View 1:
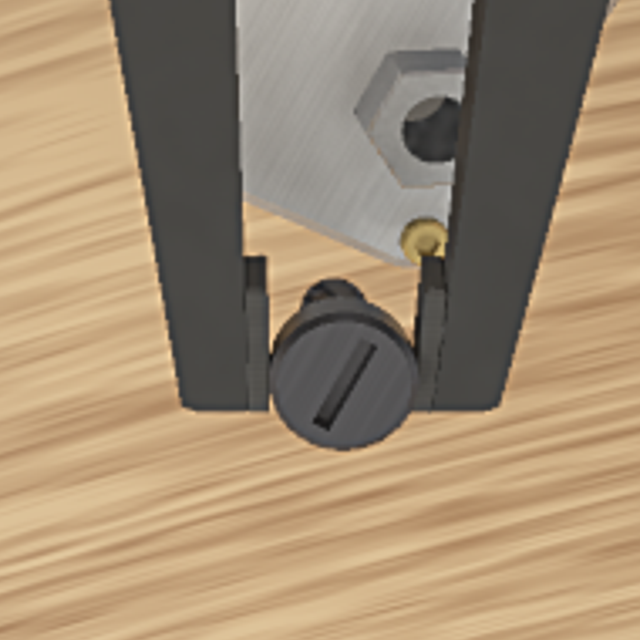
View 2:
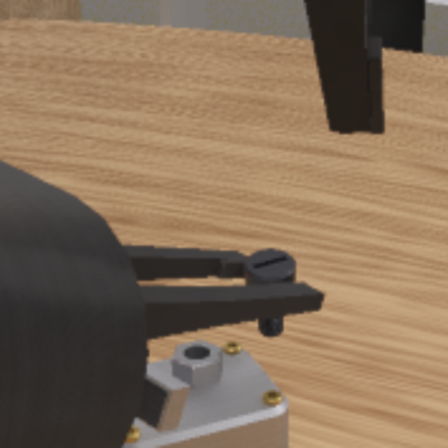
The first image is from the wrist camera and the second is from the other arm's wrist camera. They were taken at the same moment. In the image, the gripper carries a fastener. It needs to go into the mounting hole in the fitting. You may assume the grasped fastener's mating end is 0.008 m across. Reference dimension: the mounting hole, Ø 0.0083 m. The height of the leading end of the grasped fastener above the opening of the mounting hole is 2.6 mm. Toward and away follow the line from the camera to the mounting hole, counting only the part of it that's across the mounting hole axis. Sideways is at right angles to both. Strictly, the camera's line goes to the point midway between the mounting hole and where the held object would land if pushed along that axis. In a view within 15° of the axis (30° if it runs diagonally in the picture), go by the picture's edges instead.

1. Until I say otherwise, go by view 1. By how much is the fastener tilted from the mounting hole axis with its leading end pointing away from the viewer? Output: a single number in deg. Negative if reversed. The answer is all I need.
12

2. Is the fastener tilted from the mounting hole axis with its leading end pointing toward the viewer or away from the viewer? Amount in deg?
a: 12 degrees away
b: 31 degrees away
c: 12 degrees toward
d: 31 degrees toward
a

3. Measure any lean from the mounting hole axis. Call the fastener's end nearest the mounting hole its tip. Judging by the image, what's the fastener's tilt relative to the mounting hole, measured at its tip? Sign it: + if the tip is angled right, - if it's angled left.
2°

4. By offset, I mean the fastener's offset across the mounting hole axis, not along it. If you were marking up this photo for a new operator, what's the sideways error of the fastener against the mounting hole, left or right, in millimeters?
Left, 19.6 mm

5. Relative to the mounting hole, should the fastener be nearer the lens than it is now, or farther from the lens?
Nearer

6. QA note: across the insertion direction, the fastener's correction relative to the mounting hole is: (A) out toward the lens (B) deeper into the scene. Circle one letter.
A

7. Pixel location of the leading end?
[333, 308]

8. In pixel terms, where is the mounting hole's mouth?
[438, 130]

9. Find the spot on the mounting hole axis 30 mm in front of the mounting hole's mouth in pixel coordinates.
[506, 240]

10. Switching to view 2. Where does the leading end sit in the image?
[271, 329]

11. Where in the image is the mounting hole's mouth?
[196, 352]

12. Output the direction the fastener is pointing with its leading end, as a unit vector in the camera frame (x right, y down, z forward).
[-0.05, 0.70, 0.72]

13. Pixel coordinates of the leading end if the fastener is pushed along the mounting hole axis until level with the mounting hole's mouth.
[271, 336]

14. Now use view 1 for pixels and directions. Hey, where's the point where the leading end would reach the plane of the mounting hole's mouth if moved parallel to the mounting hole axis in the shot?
[330, 298]
